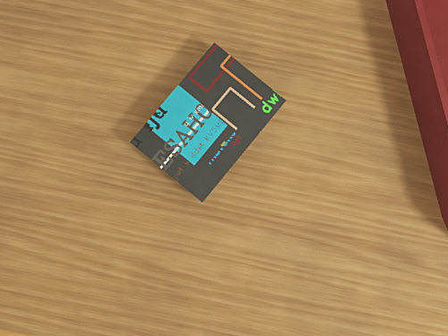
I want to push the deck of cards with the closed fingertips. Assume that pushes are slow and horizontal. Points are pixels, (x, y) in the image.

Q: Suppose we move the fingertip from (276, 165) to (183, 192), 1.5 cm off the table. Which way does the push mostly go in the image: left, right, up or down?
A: left

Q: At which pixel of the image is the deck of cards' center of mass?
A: (208, 122)

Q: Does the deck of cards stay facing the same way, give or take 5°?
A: No
